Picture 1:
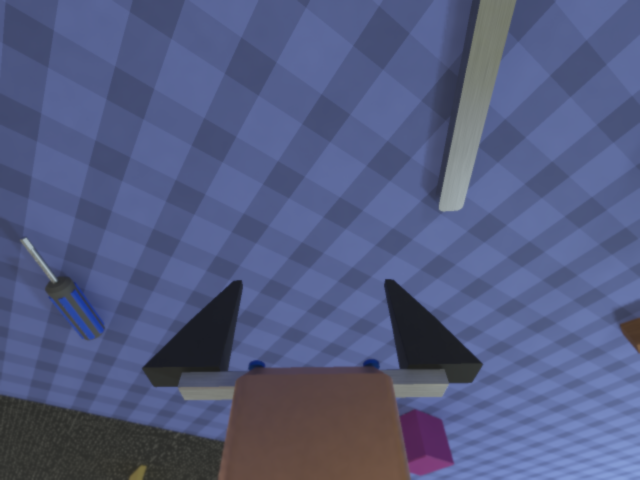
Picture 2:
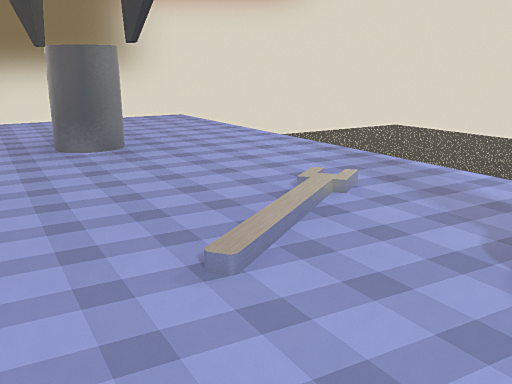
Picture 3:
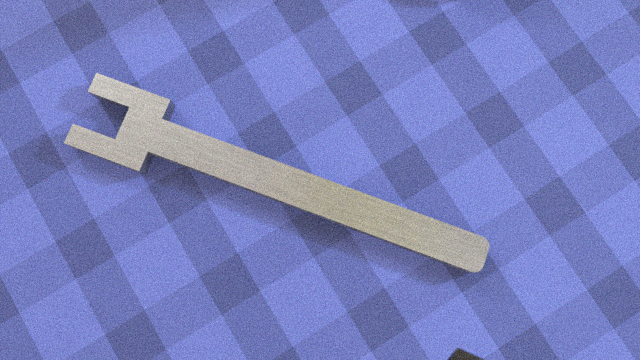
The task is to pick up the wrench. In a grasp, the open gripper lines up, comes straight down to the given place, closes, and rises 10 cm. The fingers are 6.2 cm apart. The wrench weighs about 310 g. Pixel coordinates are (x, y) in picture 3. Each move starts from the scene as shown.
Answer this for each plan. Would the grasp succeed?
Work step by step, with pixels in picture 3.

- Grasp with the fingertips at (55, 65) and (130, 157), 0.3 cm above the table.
Way in: a finger hits the wrench at (122, 157).
Answer: No

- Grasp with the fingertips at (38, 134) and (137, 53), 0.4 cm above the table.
Way in: clear.
The fingers overlap it by 0.6 cm from their tips.
They only catch its edge, so the first finger pushes it aside.
Answer: No
